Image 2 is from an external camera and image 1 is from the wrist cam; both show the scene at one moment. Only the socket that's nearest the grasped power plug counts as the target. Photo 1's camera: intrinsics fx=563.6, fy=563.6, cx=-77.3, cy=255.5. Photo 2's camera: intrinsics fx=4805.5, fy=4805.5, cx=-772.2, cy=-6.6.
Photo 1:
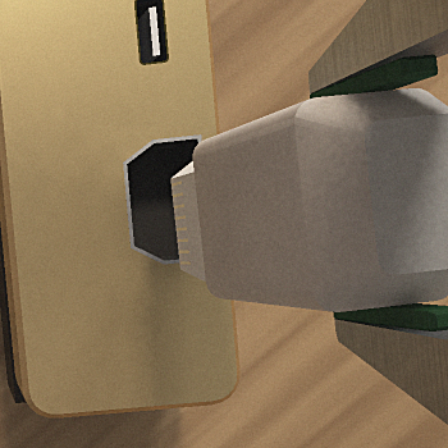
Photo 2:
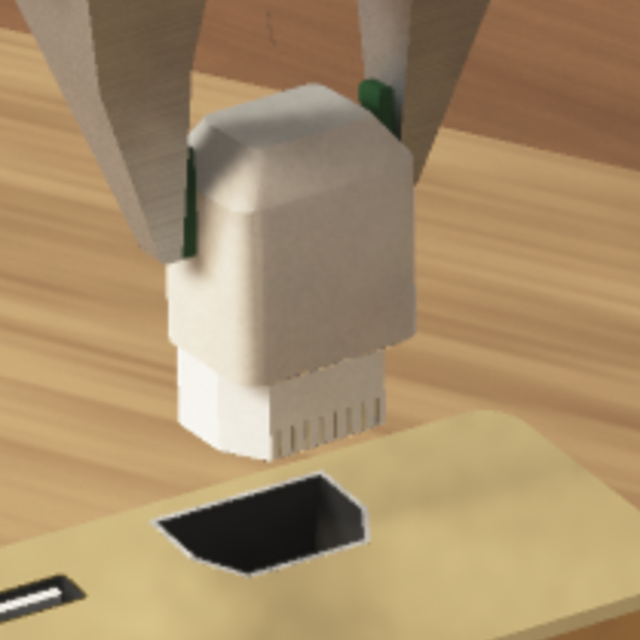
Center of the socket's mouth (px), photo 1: (166, 201)
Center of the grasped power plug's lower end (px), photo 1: (212, 220)
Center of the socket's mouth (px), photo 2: (272, 527)
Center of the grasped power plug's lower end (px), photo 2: (294, 421)
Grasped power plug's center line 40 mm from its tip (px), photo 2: (286, 120)
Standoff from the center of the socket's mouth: 12.1 mm
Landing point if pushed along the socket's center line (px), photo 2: (288, 505)
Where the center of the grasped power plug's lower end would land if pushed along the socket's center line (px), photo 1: (184, 221)
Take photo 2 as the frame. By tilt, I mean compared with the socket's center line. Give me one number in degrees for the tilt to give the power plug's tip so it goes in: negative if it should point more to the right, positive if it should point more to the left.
+5°
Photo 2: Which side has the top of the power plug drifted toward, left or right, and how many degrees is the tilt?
Left, 5°
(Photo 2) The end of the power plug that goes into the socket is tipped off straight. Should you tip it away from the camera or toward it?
away
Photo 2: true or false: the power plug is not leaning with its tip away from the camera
true
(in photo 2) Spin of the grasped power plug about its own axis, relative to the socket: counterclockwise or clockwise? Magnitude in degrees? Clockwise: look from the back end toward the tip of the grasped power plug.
0 degrees
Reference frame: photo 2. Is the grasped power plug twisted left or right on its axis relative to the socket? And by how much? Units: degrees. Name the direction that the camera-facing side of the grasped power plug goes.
0 degrees
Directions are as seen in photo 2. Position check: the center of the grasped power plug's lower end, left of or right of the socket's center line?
Right
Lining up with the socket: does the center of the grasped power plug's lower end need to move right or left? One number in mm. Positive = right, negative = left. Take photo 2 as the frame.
-1.7
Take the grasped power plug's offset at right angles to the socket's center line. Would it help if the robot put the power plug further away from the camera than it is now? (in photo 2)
No
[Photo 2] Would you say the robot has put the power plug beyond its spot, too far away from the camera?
Yes
